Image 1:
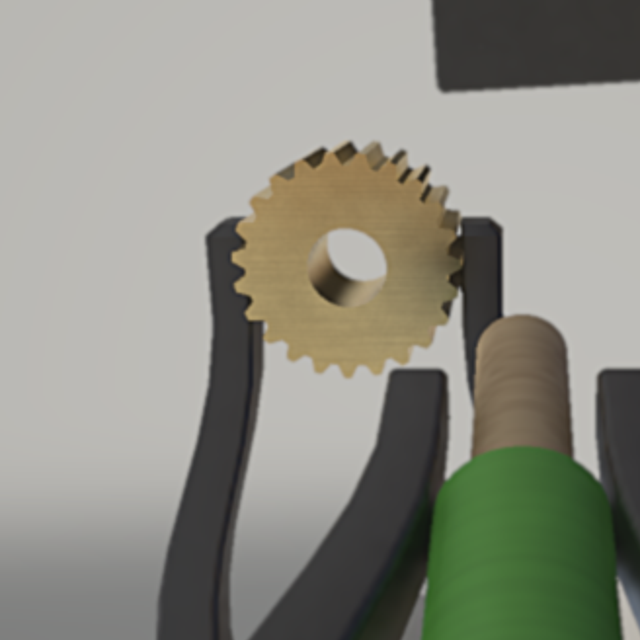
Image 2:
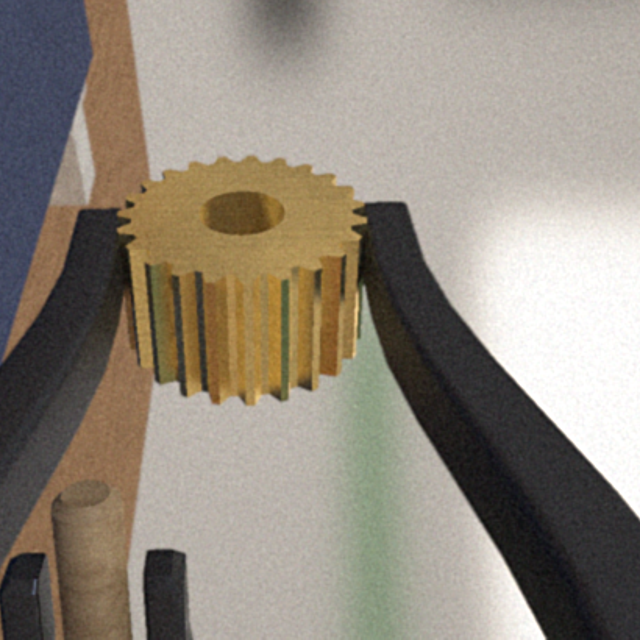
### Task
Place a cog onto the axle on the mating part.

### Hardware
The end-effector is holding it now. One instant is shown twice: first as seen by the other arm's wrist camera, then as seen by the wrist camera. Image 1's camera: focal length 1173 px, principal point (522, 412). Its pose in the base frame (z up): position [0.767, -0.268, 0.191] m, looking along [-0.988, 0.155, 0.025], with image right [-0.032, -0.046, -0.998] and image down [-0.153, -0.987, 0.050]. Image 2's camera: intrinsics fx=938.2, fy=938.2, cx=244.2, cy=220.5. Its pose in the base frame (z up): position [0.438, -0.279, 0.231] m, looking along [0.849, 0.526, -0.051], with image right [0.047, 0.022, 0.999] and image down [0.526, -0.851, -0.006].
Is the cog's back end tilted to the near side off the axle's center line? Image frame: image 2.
Yes
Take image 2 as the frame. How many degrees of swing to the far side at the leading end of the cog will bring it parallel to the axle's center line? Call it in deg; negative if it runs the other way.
-14
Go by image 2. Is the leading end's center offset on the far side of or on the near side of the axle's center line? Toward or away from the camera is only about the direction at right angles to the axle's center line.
Near side
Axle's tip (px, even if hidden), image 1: (522, 347)
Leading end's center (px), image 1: (346, 268)
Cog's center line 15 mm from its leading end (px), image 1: (358, 252)
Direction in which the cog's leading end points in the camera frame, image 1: [0.01, 0.31, -0.95]
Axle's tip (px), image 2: (85, 493)
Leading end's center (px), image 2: (244, 327)
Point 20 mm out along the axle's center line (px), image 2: (76, 392)
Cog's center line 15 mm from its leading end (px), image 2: (242, 250)
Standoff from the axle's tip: 32.7 mm
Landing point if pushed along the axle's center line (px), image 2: (249, 499)
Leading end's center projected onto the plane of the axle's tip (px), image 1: (317, 367)
